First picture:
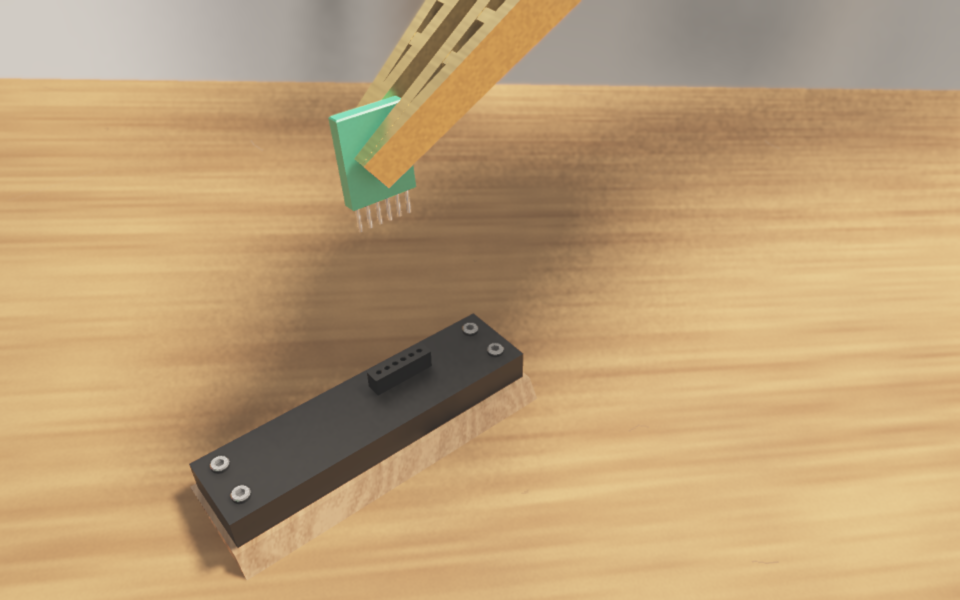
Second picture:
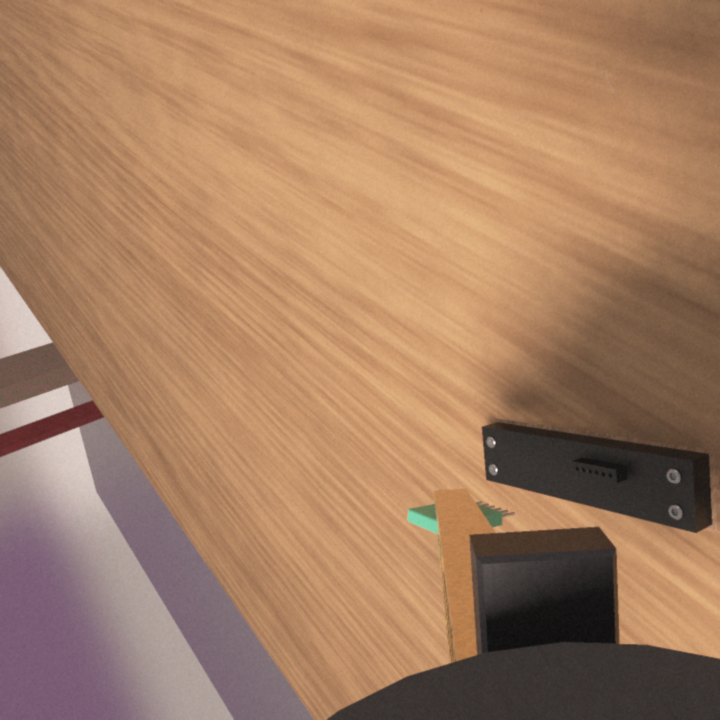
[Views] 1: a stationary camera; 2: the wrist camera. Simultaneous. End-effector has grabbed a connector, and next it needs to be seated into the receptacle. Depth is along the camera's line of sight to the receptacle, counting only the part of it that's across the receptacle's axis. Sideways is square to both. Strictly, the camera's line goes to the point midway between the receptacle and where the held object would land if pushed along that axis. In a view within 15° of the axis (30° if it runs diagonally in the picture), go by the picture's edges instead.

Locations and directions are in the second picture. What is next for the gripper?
Tilt the connector's back end 6° down in the image and 3° away from the camera, pivoting on its tip. Then guide it straight in.
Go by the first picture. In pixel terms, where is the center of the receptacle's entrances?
(399, 361)
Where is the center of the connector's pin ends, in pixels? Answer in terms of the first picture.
(385, 221)
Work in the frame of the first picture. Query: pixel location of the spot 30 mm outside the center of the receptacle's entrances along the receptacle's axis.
(390, 269)
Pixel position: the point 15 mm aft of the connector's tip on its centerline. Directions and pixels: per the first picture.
(375, 159)
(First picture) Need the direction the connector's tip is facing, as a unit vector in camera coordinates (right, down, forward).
[0.08, 0.82, 0.56]
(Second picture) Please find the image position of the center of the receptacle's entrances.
(592, 472)
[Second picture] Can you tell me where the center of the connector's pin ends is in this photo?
(497, 508)
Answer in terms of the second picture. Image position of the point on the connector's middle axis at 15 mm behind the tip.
(458, 516)
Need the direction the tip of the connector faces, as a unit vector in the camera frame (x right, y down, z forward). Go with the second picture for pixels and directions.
[0.83, -0.03, 0.56]
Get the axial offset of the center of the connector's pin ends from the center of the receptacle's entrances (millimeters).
44
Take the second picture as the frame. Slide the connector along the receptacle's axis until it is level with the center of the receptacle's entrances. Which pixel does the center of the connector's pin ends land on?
(592, 472)
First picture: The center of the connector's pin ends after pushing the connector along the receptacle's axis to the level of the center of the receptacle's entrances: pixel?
(399, 361)
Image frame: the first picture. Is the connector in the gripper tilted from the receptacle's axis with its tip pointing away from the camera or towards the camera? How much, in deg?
6° towards
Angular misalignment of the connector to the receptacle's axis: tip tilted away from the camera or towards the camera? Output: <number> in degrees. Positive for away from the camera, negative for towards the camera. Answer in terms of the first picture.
-6
